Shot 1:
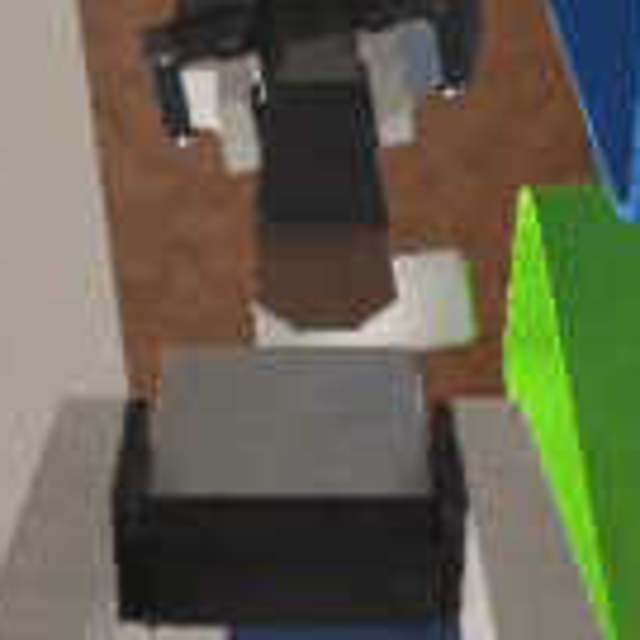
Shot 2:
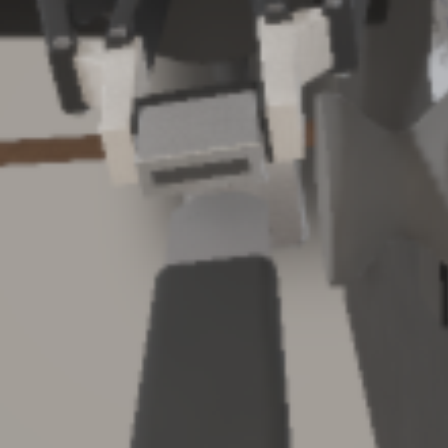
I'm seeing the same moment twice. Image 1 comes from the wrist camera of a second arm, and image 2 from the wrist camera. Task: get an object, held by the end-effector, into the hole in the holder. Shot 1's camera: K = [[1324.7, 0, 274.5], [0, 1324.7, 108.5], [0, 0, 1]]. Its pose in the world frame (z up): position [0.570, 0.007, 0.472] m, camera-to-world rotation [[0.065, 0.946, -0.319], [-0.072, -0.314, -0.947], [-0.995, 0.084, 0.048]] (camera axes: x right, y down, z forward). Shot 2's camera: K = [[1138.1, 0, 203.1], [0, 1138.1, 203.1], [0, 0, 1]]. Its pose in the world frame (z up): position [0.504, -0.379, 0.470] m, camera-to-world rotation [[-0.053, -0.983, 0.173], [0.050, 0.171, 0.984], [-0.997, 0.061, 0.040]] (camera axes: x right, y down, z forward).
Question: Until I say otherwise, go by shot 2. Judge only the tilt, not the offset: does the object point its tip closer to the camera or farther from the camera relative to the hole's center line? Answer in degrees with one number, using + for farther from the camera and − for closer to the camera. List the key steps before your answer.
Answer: If it were straight, the object would be seen about 32° from end-on
It's seen about 22° from end-on
Its tail end leans 32 - 22 = 10° closer to the camera, so its tip points farther from the camera
Answer: 10
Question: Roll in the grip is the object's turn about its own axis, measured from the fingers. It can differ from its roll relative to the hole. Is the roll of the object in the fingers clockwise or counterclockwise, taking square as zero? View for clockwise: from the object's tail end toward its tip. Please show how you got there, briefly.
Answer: Across its tip, its midline runs from x=199, y=196 to x=240, y=191
Square in the fingers, that would run from x=199, y=193 to x=240, y=194
So it's rolled about 10° counterclockwise
Answer: counterclockwise
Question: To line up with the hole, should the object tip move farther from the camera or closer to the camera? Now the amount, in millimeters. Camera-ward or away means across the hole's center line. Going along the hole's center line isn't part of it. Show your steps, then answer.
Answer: Tip at x=220, y=194, hole at x=200, y=172
Gap along the axis ≈ 15.5 mm
Pushed straight in, it lands at x=219, y=155
Its miss has a component of 16.3 px closer to the camera
Scale that way ≈ 4.07 px/mm
Offset = 16.3 / 4.07 = 4.0 mm
Answer: farther, 4.0 mm
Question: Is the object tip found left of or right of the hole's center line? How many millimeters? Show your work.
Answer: Tip at x=220, y=194, hole at x=200, y=172
Gap along the axis ≈ 15.5 mm
Pushed straight in, it lands at x=219, y=155
Its miss has a component of 18.7 px right
Scale that way ≈ 4.7 px/mm
Offset = 18.7 / 4.7 = 4.0 mm
Answer: right, 4.0 mm
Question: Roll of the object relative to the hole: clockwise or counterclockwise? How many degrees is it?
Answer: clockwise, 1°
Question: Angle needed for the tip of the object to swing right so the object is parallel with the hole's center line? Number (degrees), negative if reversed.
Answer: -1
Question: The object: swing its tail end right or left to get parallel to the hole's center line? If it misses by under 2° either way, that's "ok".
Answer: ok
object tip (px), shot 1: x=326, y=329
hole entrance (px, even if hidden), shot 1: x=289, y=381
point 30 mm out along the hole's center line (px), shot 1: x=289, y=246
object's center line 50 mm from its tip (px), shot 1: x=319, y=204
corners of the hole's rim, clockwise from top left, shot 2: x=150, y=171, x=248, y=157, x=251, y=172, x=153, y=186
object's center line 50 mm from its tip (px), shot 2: x=216, y=310
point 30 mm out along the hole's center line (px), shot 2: x=200, y=252
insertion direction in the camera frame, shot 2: [0.00, -0.53, 0.85]
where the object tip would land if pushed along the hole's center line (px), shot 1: x=330, y=407
